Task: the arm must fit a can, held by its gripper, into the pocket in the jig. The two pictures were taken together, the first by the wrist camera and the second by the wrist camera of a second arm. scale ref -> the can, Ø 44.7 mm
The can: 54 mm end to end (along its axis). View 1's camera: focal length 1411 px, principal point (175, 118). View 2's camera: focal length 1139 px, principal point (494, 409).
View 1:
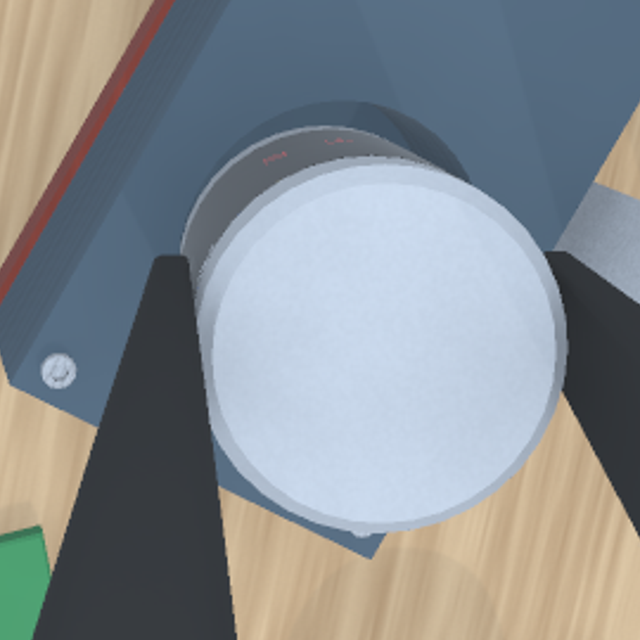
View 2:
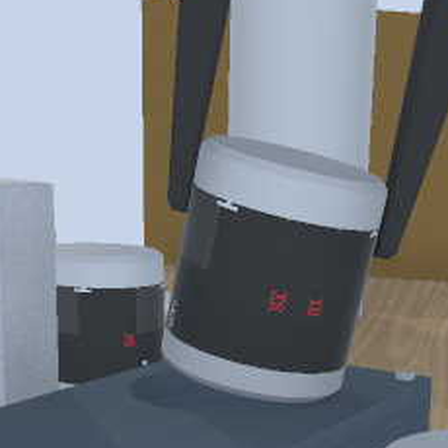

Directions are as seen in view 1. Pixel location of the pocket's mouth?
(334, 259)
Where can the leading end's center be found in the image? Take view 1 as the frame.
(321, 267)
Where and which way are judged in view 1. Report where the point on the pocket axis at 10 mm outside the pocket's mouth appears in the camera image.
(356, 276)
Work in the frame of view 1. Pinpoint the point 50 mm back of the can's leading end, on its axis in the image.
(378, 346)
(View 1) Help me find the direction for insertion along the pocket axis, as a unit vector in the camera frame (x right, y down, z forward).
[-0.22, -0.16, 0.96]
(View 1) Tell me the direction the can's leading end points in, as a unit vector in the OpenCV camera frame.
[-0.04, -0.09, 1.00]
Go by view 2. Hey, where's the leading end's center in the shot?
(251, 372)
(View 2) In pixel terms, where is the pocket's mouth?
(236, 388)
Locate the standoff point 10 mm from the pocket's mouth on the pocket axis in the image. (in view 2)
(236, 349)
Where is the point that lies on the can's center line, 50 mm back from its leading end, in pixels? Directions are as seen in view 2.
(294, 175)
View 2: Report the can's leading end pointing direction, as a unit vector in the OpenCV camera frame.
[-0.26, 0.93, 0.27]
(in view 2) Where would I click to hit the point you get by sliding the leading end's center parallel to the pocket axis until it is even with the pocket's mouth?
(251, 388)
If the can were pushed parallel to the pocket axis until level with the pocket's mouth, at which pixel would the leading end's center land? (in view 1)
(312, 260)
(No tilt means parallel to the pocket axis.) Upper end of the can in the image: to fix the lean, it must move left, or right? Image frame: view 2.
left
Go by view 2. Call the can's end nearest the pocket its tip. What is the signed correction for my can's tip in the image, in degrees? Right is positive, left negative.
11°
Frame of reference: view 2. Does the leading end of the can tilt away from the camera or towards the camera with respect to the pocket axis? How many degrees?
Away, 5 degrees
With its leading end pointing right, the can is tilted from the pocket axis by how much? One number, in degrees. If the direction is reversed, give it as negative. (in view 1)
11
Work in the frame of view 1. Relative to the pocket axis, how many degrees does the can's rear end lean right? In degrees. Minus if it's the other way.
-11
